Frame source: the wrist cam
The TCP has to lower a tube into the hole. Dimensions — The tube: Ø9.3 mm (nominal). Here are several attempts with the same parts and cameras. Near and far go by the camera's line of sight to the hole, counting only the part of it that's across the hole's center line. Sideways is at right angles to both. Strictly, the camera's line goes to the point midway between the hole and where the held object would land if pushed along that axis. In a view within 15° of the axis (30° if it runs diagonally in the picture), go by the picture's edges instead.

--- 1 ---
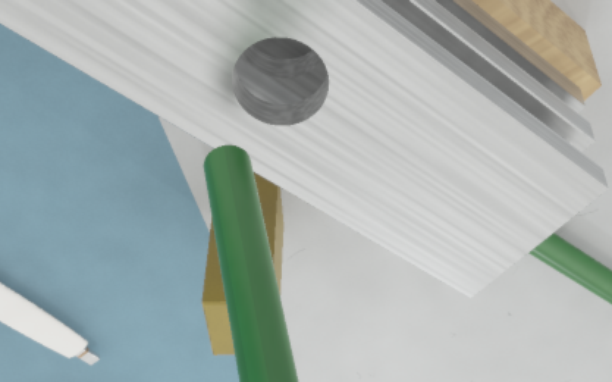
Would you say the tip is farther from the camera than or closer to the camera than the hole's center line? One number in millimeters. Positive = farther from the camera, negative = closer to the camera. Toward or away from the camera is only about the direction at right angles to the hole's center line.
10.2
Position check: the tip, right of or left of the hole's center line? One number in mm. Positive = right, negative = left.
-8.9

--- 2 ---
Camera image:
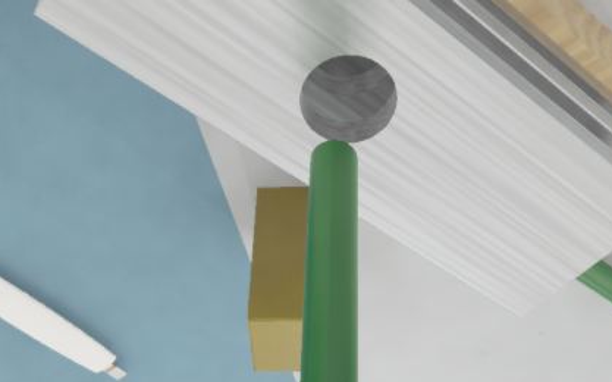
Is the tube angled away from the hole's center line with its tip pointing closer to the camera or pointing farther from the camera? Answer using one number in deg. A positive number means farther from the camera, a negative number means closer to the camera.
-2
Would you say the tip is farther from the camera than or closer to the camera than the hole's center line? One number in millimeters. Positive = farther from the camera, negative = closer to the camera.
7.6
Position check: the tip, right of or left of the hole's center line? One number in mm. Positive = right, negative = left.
-2.9

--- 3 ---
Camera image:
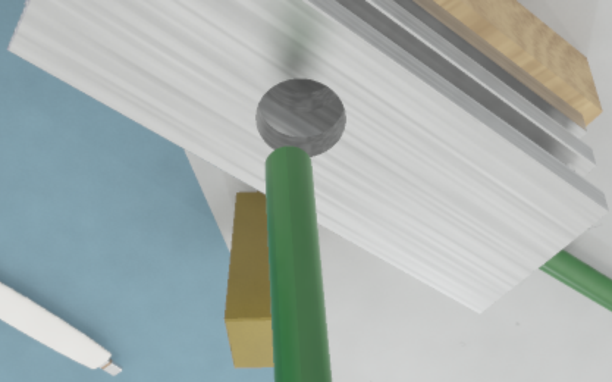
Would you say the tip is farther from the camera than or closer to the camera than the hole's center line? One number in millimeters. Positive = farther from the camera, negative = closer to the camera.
-0.9
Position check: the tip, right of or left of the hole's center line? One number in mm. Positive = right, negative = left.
-2.1

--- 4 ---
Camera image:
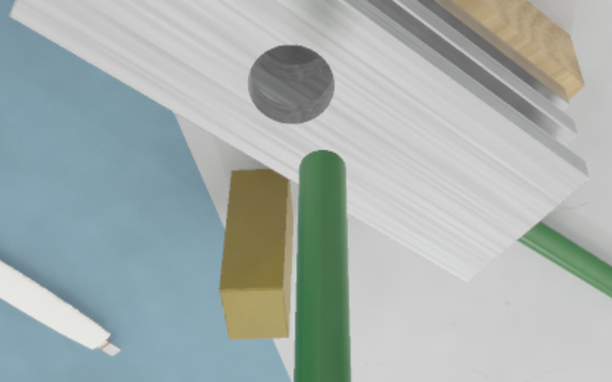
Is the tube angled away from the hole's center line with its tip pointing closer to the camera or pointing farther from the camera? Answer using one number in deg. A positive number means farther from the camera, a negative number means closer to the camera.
0
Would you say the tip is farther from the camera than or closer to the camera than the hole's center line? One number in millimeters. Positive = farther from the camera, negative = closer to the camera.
-0.2
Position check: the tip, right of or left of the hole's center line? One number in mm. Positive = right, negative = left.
6.9

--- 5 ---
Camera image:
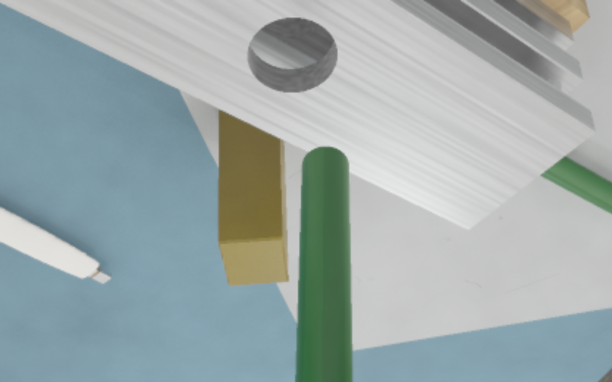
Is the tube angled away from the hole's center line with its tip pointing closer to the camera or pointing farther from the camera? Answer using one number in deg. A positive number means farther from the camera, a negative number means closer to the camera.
10
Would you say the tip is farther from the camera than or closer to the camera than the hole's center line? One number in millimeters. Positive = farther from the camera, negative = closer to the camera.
2.2
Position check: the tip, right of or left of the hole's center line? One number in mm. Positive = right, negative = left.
5.5

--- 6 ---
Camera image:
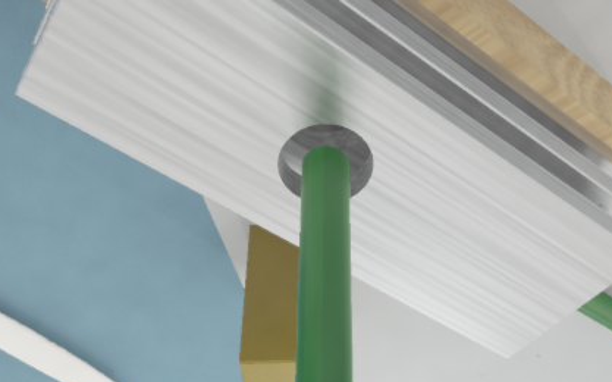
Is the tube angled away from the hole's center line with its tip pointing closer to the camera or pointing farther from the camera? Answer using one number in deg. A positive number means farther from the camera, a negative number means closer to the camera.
0
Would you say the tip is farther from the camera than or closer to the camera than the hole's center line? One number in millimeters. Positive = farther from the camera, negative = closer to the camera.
0.0
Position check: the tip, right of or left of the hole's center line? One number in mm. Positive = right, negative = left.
0.0

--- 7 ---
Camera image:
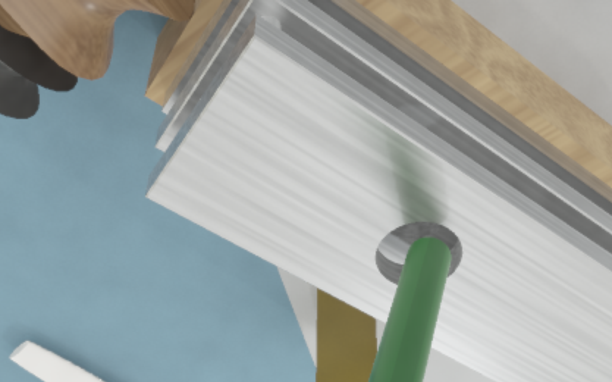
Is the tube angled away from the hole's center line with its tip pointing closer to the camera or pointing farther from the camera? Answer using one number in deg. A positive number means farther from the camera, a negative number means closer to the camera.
13
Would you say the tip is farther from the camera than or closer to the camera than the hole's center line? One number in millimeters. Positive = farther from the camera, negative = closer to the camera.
-2.8
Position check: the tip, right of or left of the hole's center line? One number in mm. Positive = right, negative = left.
2.2

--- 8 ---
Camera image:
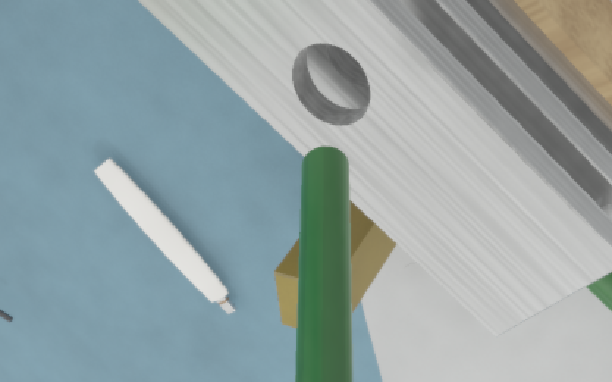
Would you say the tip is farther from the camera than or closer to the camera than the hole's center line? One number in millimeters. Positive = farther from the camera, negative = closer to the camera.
-6.8
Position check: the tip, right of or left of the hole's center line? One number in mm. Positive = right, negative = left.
9.3
